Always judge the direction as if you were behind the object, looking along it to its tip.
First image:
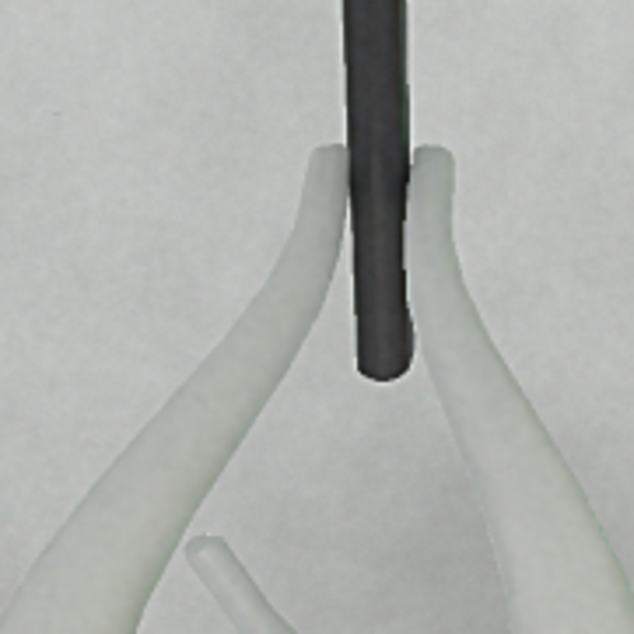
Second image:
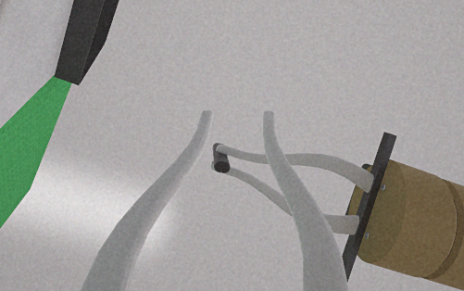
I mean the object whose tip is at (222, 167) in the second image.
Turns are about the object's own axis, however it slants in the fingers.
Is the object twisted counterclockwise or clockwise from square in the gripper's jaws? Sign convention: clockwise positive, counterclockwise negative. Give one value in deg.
8.0
